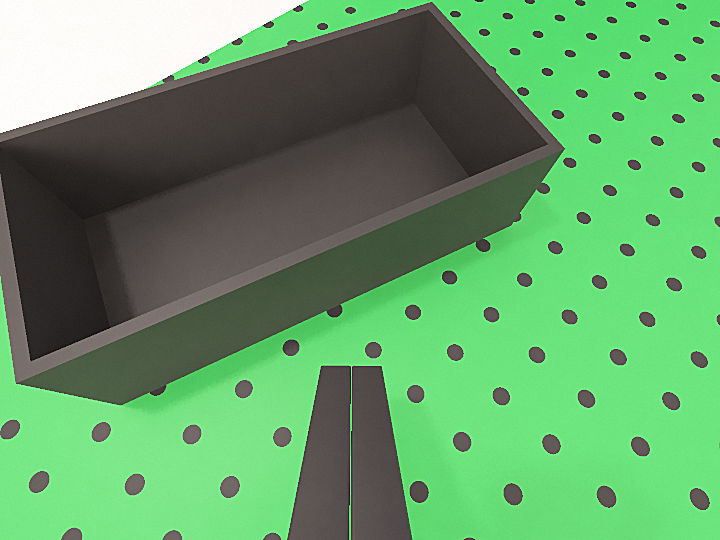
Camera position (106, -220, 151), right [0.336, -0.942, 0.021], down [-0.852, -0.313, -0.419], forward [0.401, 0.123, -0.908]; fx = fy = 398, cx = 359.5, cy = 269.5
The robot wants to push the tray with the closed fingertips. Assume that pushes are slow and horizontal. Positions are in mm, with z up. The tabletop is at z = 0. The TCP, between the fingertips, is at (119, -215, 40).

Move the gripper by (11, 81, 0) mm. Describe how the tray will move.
It slides, and turns clockwise by about 20° (seen from above).
